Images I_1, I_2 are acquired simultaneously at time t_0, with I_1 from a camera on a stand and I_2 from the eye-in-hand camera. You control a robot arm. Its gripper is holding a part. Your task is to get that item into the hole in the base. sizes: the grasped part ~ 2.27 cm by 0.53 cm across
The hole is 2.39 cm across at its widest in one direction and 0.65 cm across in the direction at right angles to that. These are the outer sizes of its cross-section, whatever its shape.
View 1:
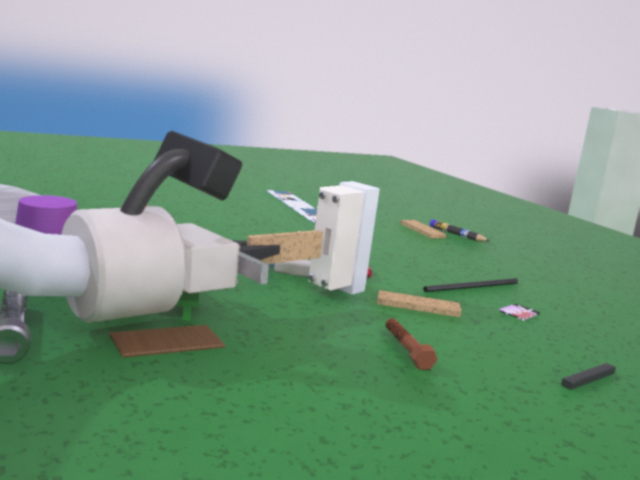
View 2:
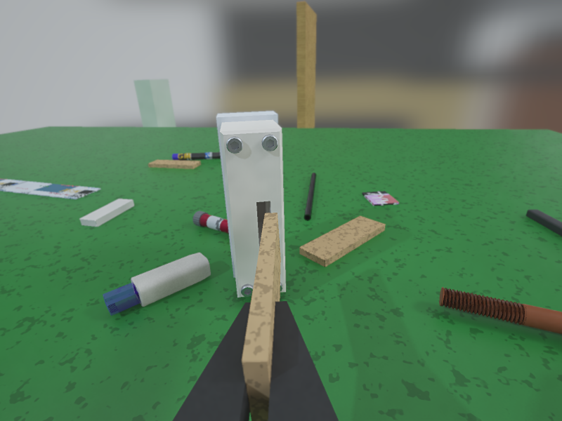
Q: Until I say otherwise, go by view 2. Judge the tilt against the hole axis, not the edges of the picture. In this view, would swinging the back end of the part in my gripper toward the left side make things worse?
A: Yes

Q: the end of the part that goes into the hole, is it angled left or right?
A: right

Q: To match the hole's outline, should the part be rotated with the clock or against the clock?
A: with

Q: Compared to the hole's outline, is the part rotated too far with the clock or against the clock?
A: against
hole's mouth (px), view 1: (326, 241)
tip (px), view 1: (320, 244)
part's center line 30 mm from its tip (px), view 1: (291, 246)
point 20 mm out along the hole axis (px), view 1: (311, 244)
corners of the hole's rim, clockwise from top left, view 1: (325, 227), (331, 229), (328, 256), (322, 254)
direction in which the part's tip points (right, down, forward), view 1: [0.77, -0.07, 0.64]
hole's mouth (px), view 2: (264, 225)
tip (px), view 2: (273, 236)
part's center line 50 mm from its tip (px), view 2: (266, 322)
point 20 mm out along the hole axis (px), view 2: (269, 246)
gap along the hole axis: 11.8 mm
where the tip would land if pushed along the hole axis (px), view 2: (270, 224)
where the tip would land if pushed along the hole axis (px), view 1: (329, 242)

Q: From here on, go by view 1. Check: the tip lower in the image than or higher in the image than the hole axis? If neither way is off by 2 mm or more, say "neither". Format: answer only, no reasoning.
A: neither

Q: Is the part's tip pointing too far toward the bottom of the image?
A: Yes

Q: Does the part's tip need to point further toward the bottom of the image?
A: No
